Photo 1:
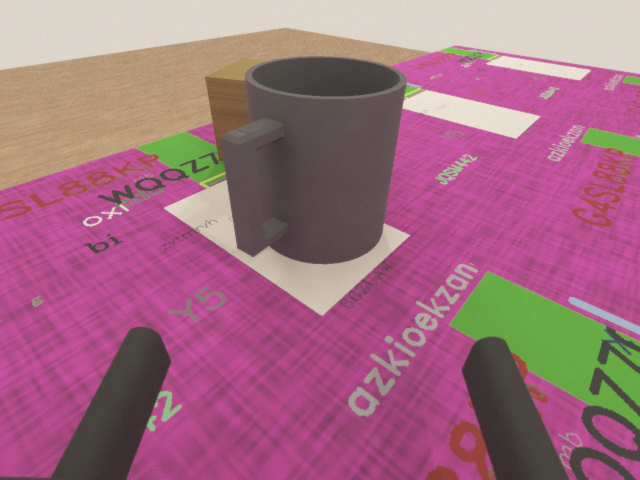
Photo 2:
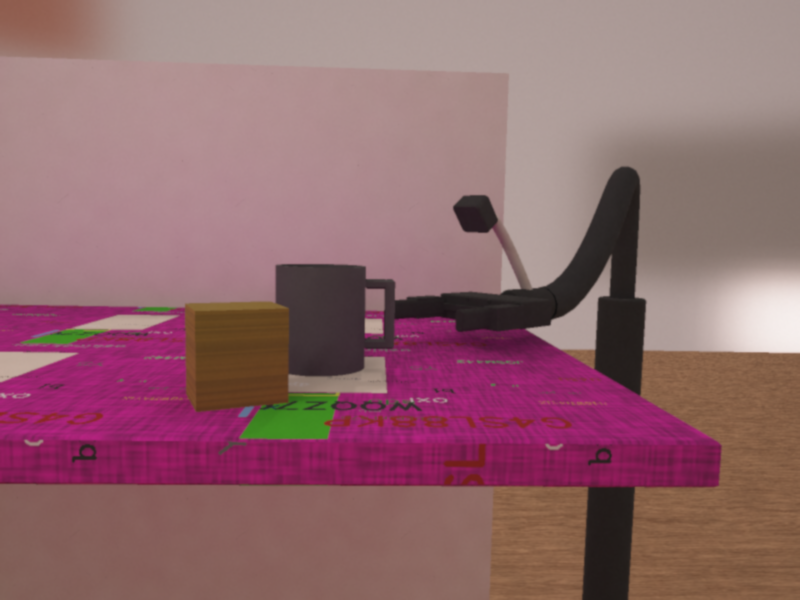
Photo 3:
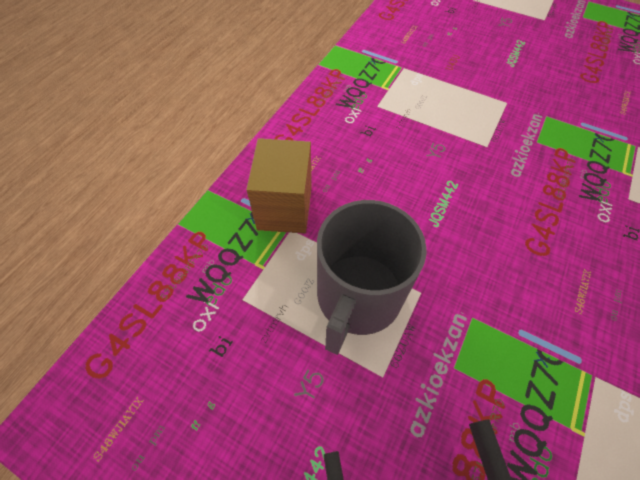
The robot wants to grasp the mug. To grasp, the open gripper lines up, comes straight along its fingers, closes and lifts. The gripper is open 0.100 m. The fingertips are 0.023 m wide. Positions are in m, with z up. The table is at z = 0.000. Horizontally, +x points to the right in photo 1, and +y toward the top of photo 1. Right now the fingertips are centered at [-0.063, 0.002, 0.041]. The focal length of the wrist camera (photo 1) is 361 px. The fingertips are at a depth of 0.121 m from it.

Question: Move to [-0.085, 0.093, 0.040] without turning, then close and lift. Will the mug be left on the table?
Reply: No
